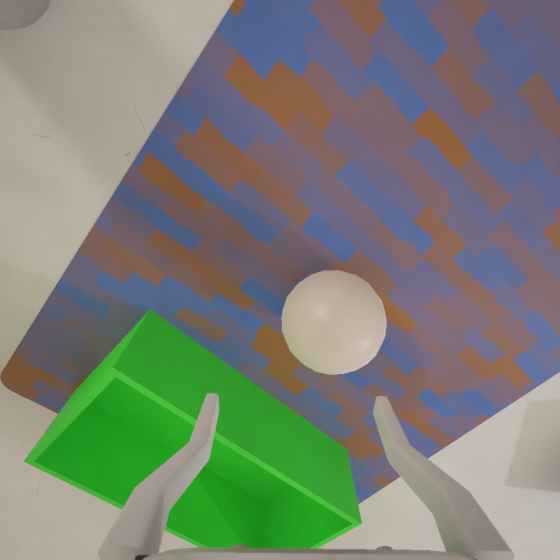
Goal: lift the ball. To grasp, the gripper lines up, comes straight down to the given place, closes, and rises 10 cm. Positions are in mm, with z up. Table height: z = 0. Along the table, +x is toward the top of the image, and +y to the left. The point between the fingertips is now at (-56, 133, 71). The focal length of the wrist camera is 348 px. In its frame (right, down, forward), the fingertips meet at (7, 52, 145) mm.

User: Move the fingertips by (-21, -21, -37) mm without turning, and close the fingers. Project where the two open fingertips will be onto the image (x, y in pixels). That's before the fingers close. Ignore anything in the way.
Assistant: (271, 379) and (392, 381)

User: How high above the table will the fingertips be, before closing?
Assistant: 33 mm

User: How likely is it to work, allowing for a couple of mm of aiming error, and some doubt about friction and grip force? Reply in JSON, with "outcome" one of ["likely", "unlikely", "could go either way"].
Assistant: {"outcome": "unlikely"}
